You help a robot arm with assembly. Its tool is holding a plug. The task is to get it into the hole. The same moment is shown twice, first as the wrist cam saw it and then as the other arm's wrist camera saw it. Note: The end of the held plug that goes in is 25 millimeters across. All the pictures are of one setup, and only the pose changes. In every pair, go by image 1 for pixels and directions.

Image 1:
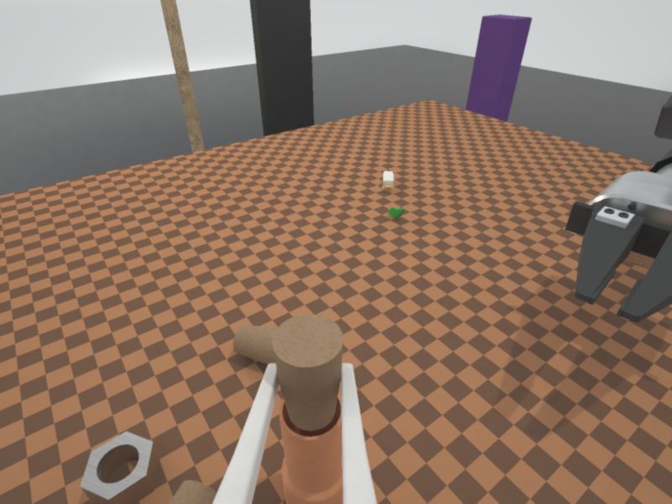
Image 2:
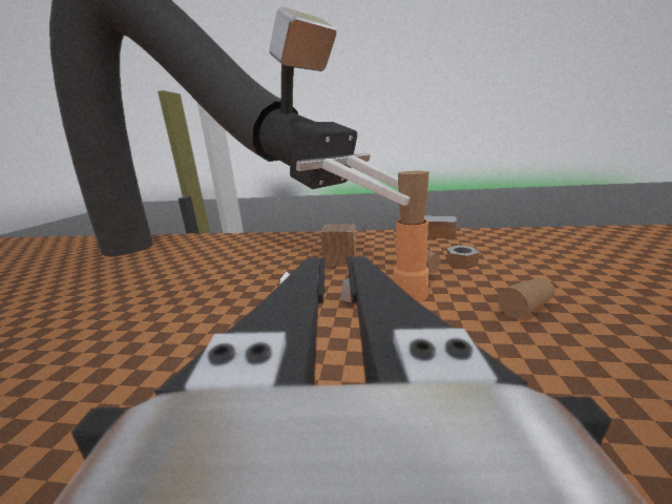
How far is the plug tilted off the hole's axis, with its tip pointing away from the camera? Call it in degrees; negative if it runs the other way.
0.0

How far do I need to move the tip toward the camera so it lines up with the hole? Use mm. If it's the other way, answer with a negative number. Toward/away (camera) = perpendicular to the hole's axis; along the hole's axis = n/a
0.0

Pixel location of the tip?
(311, 408)

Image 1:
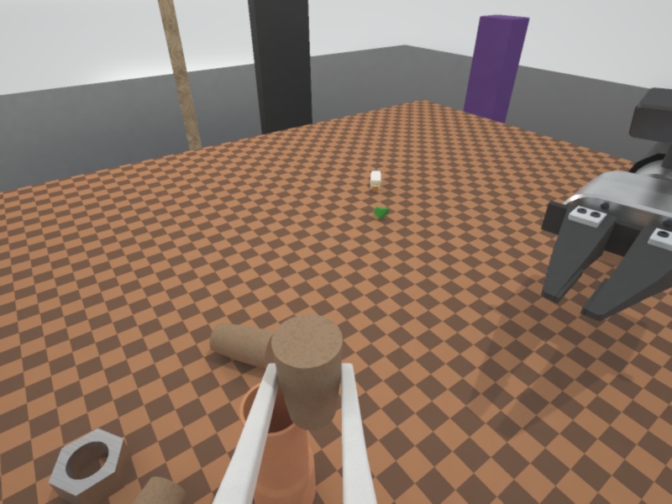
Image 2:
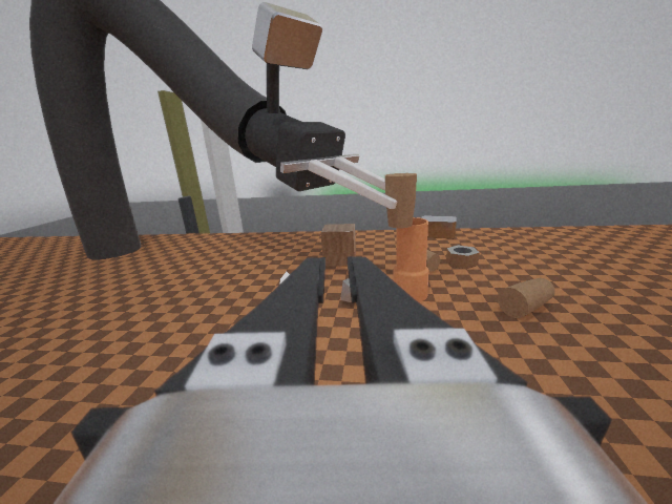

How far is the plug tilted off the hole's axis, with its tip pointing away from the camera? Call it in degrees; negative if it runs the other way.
+0.4

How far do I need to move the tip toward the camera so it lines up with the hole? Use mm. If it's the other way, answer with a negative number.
-4.5

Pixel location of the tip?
(312, 408)

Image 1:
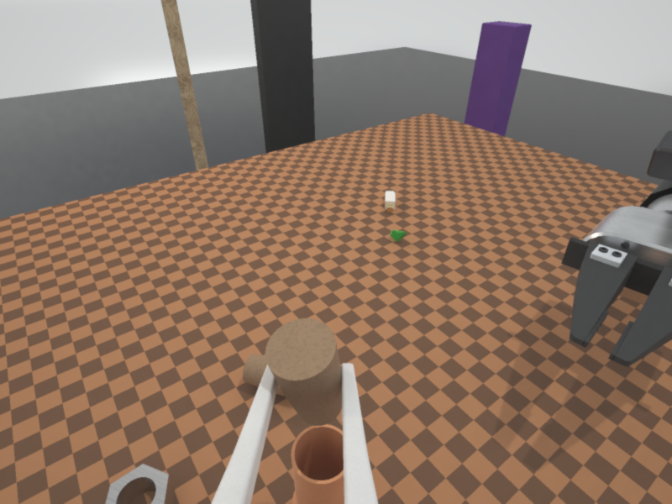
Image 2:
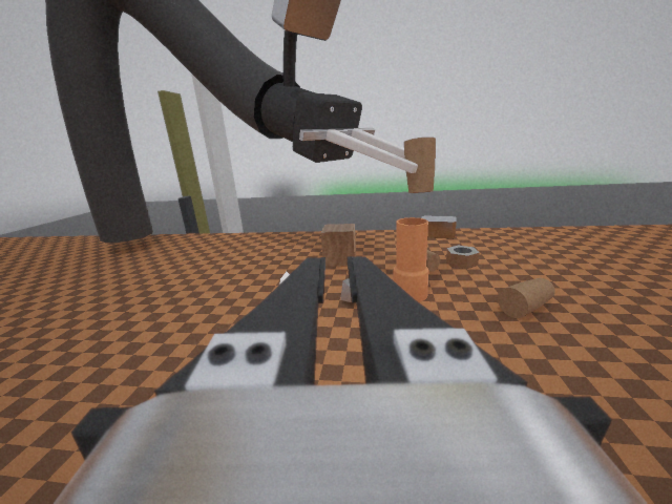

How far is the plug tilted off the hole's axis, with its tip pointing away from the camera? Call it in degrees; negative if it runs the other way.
+7.9

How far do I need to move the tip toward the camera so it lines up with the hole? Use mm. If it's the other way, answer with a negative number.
+7.6

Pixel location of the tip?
(319, 402)

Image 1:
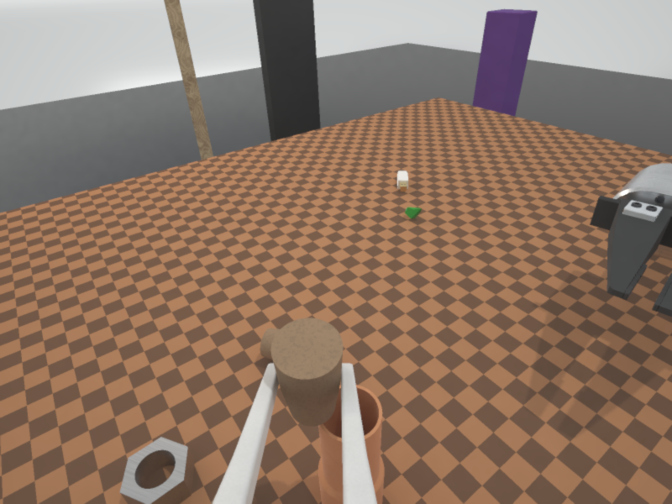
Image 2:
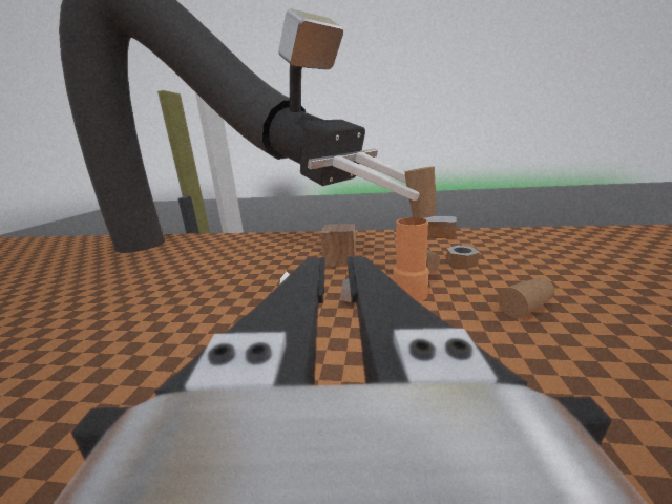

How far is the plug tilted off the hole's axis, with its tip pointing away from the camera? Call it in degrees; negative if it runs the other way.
+8.2

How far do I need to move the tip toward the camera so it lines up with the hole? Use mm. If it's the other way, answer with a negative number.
+4.3

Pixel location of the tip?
(312, 403)
